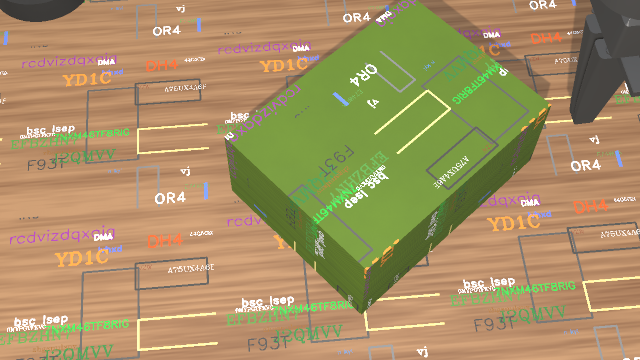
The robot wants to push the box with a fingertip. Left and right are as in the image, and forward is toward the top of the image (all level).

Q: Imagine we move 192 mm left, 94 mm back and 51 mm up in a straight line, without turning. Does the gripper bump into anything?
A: No.
